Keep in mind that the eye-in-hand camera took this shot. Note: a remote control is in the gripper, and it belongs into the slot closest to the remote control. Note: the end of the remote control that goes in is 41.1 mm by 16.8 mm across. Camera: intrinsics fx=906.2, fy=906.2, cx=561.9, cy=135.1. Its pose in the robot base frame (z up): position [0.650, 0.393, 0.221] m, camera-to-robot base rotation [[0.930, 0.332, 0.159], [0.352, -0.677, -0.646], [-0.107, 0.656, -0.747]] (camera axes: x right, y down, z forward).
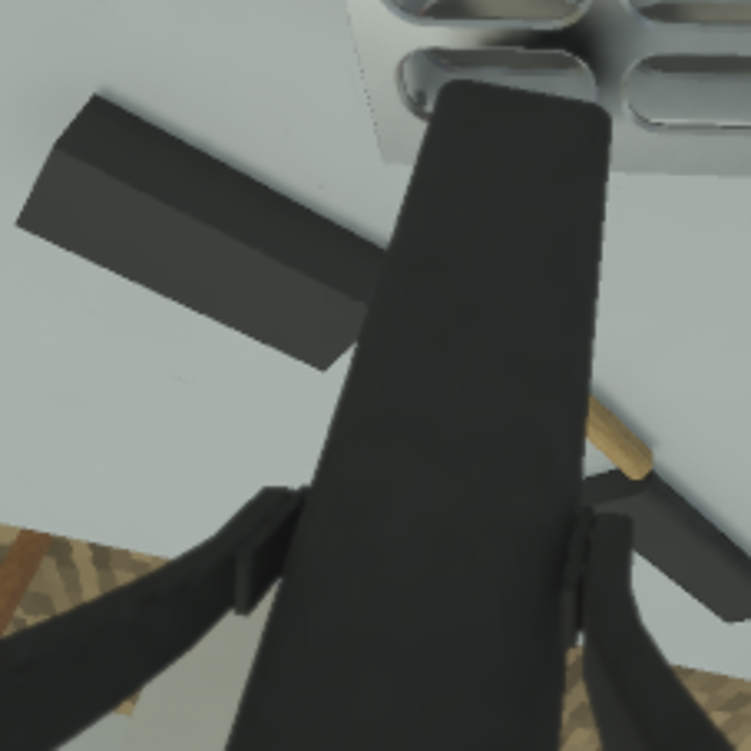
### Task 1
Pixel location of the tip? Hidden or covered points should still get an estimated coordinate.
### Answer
(524, 116)

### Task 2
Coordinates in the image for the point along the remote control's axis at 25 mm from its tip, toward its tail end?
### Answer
(509, 190)

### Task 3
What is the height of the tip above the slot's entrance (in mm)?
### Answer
9.6

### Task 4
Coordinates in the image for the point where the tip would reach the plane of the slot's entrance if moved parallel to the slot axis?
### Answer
(529, 90)

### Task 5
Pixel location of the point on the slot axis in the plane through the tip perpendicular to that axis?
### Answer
(488, 115)

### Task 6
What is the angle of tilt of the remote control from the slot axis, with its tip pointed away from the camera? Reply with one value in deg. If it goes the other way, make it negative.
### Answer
1

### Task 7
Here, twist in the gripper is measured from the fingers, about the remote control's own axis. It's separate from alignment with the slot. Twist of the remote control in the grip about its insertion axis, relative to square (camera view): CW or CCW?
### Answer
CW

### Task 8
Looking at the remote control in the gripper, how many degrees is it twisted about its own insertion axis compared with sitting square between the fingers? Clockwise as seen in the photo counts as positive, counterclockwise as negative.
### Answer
12°

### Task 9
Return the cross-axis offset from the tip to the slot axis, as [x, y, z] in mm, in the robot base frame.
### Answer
[-7.7, -3.5, 0.0]

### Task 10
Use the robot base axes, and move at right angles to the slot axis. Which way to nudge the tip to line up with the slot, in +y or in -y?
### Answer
-y

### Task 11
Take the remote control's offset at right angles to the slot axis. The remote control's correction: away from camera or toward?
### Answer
Away from the camera.

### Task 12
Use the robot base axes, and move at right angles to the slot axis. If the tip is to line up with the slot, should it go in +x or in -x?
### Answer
-x

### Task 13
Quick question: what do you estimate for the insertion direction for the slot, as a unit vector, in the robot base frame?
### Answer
[0.00, 0.00, -1.00]

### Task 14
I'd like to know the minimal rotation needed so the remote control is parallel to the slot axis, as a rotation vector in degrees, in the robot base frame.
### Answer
[1, 0, 0]

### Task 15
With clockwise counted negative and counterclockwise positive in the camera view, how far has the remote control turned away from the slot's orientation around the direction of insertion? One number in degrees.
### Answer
-12°

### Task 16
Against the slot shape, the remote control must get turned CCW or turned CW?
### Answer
CCW
